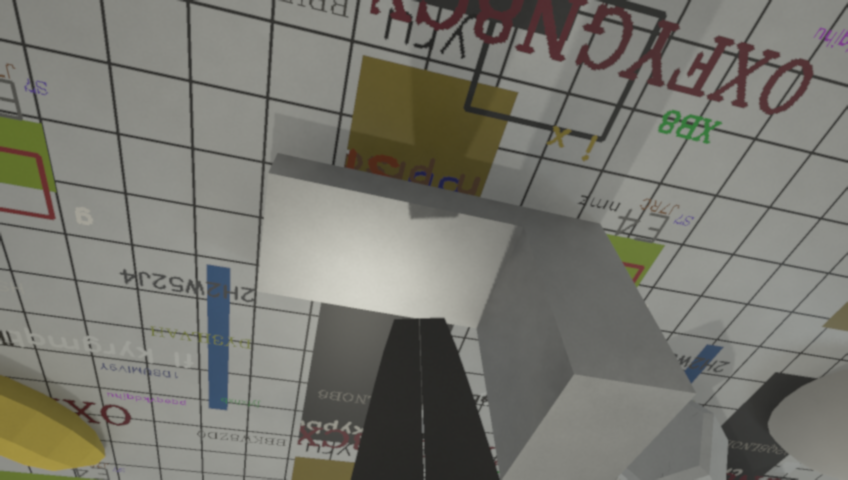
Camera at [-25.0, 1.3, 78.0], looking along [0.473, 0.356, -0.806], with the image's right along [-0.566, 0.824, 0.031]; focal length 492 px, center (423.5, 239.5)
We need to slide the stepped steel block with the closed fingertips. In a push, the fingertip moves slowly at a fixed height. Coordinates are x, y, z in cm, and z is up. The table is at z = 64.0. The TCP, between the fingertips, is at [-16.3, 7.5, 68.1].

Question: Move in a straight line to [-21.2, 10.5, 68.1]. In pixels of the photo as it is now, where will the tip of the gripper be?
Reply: [618, 267]

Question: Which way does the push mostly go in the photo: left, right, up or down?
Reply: right

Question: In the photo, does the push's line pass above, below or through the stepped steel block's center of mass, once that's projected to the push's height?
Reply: Above it

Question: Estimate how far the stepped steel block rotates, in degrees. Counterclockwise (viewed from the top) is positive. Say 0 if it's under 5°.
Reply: -26

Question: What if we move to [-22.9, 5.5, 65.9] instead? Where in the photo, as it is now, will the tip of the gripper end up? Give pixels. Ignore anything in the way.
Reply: [500, 84]

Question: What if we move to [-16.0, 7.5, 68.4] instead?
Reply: [413, 347]
